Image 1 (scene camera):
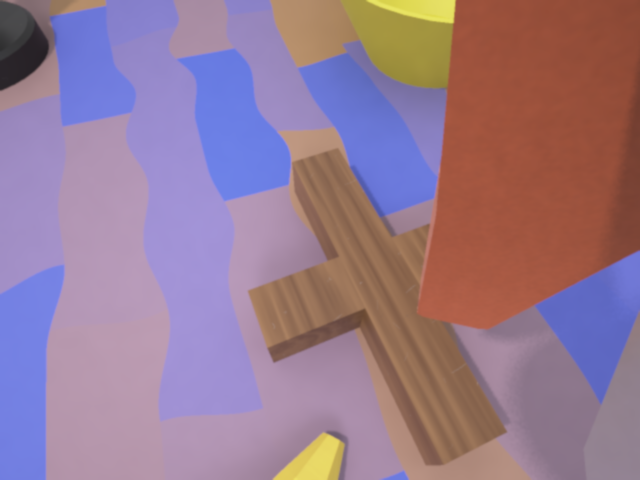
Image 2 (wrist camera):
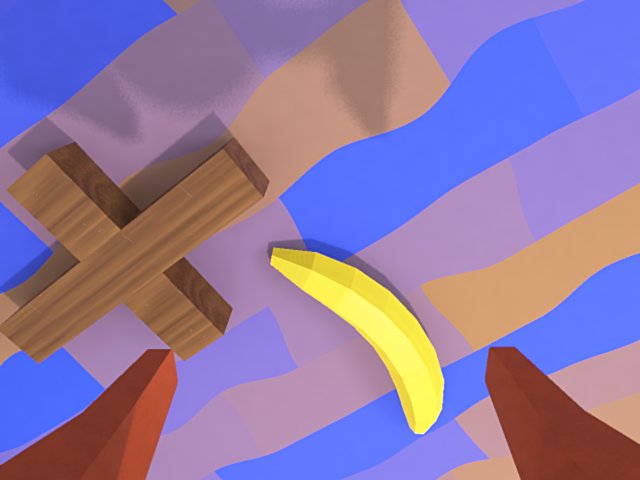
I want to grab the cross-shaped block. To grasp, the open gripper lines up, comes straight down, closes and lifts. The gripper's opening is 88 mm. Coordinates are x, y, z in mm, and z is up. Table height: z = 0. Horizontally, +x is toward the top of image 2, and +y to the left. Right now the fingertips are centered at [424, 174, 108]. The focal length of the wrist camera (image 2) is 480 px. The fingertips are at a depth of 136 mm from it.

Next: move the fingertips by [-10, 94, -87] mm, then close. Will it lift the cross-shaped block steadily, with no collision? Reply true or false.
true
